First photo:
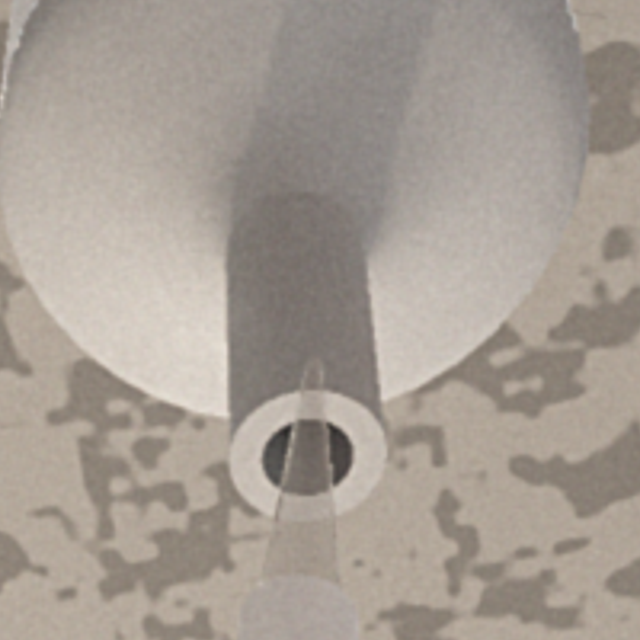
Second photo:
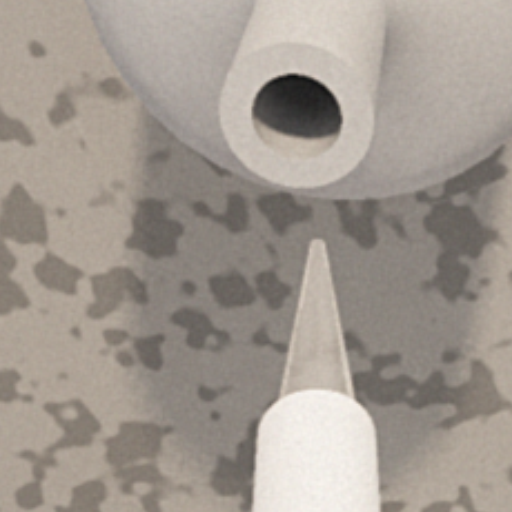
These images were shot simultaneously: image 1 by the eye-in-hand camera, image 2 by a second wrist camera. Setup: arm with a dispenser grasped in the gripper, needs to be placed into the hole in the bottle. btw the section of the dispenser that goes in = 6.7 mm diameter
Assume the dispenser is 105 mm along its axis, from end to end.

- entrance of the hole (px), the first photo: (307, 458)
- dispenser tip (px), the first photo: (314, 365)
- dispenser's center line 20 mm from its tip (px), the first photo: (305, 508)
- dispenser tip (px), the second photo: (317, 245)
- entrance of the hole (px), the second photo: (297, 117)
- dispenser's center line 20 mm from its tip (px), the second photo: (317, 348)
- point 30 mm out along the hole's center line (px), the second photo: (261, 260)
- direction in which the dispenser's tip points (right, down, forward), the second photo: [-0.14, -0.56, 0.82]
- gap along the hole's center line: 3 mm
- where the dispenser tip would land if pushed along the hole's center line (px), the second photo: (320, 230)
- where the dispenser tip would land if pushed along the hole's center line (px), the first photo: (312, 344)

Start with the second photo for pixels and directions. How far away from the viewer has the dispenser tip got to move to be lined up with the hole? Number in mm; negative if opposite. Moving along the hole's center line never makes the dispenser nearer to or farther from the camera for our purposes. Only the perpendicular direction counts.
-11

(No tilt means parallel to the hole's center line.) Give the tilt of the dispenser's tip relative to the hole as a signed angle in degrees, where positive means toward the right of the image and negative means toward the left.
-4°

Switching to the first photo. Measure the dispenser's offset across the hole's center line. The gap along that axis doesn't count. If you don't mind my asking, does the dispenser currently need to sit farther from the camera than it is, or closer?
farther

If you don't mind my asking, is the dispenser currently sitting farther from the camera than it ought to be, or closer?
closer
